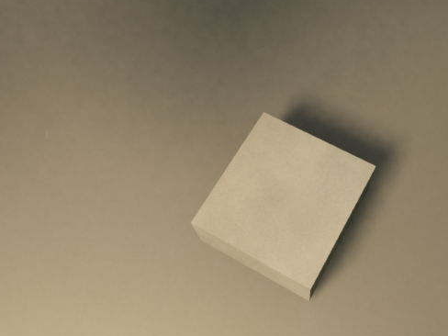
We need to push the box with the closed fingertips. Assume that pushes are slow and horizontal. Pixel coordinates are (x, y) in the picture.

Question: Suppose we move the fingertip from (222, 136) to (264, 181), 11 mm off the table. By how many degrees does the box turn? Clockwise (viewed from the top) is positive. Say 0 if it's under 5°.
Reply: 0
